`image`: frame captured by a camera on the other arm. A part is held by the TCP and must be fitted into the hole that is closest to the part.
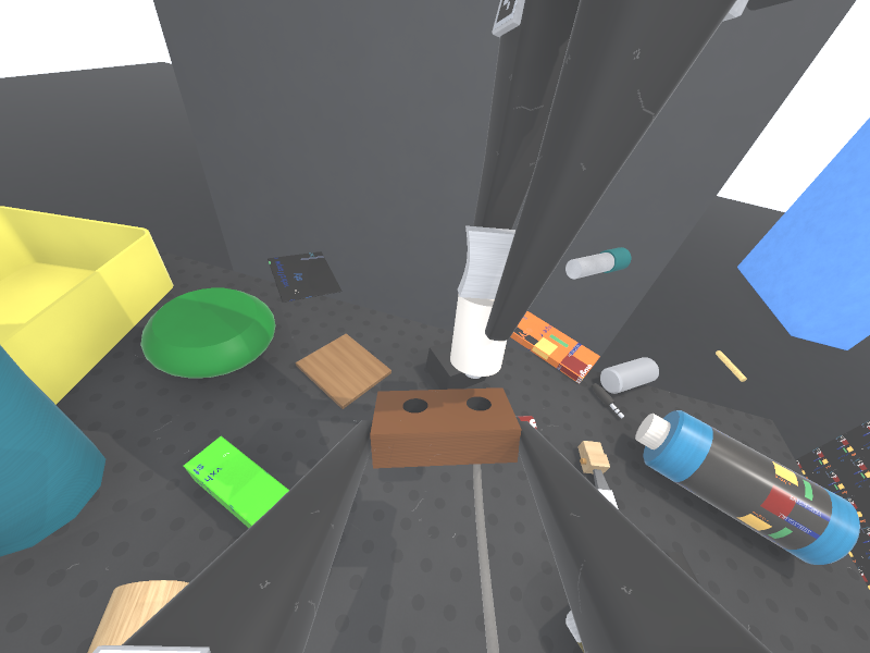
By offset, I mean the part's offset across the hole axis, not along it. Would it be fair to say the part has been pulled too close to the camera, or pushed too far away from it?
pushed
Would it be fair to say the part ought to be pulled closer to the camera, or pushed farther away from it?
pulled
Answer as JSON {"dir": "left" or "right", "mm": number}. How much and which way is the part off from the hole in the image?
{"dir": "left", "mm": 3.0}
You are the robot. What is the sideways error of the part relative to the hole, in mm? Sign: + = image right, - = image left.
-3.0 mm
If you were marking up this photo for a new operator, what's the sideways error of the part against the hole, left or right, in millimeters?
Left, 3.0 mm
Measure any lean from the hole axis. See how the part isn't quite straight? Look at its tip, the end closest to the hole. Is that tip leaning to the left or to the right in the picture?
Left
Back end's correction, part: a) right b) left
b
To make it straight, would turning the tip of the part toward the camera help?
Yes
